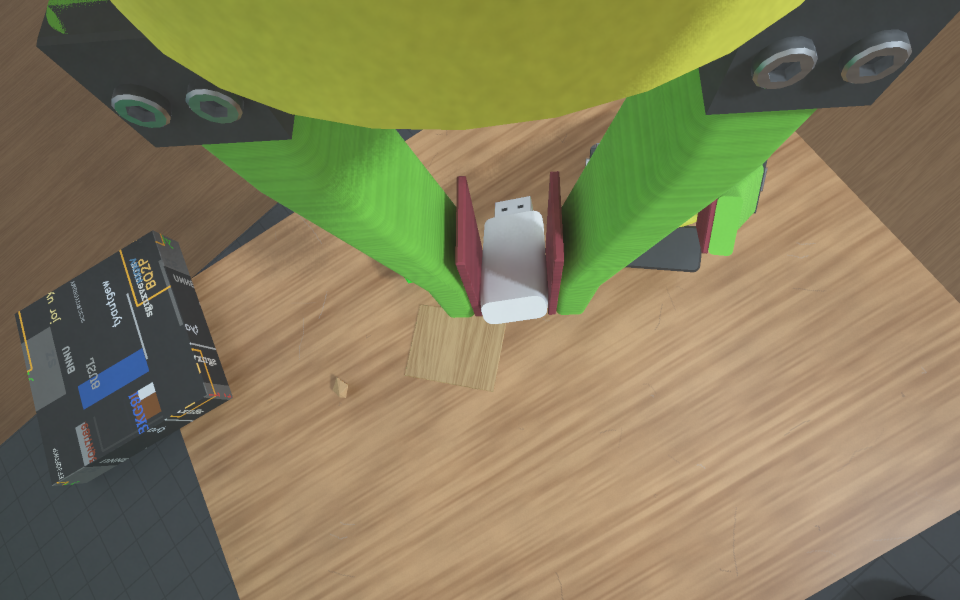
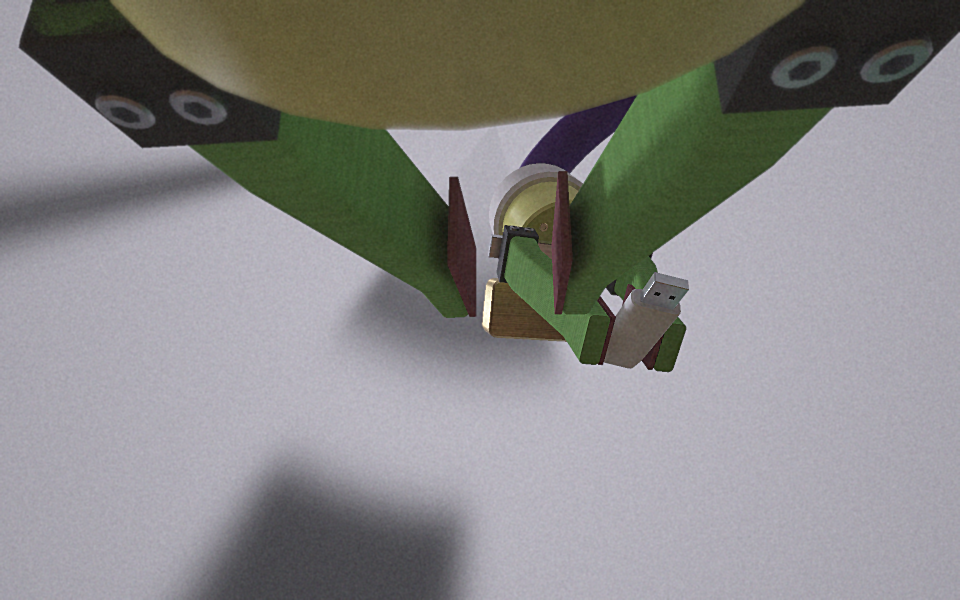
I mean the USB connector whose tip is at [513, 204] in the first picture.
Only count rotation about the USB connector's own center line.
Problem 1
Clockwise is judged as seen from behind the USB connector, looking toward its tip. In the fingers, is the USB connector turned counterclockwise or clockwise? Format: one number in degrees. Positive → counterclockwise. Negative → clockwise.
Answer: 9
